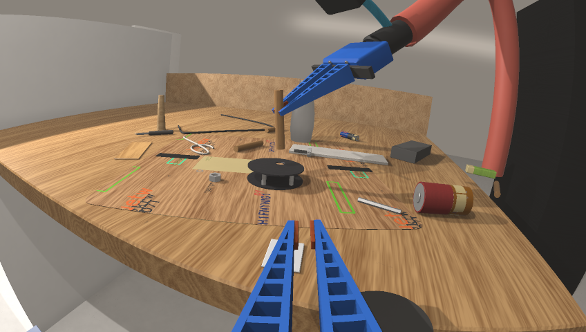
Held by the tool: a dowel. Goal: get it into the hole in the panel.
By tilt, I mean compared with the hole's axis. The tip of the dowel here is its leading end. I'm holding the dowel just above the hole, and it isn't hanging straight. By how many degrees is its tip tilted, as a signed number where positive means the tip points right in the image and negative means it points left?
7°
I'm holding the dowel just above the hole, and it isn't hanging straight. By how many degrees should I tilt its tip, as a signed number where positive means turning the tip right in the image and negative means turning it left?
-7°
